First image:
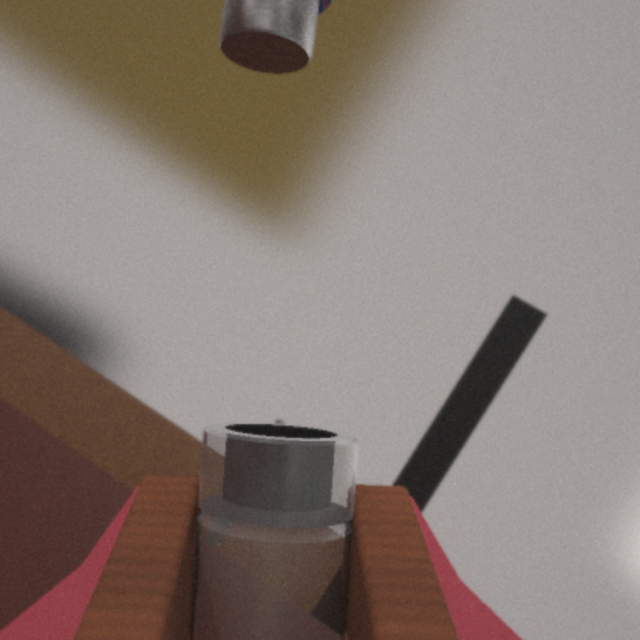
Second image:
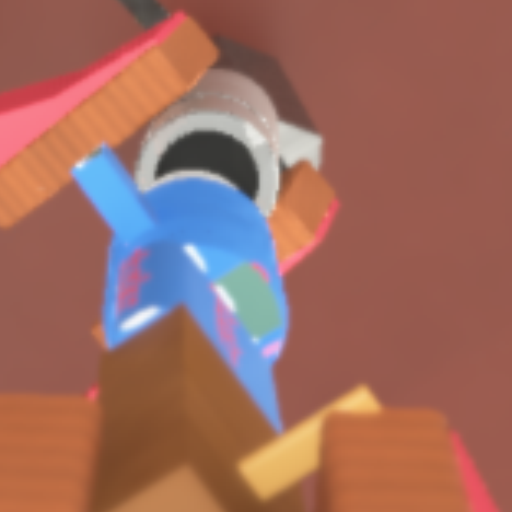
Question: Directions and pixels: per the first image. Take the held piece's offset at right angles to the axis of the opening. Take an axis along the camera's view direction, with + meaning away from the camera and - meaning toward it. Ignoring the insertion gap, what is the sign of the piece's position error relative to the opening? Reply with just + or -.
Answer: +

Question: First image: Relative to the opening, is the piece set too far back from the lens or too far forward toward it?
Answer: Too far back from the lens, 4.9 mm.

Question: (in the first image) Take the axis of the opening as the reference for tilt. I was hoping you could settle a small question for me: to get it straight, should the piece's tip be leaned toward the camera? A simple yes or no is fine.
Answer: No

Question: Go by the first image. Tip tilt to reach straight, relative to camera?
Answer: 2° away from the camera.

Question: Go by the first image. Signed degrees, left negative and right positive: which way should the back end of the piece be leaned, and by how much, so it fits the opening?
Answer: -4°

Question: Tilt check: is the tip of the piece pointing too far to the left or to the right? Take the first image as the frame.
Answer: left

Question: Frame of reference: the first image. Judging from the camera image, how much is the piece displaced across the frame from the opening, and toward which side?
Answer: 4.9 mm toward the left

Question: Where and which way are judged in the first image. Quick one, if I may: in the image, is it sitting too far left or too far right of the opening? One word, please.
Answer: left
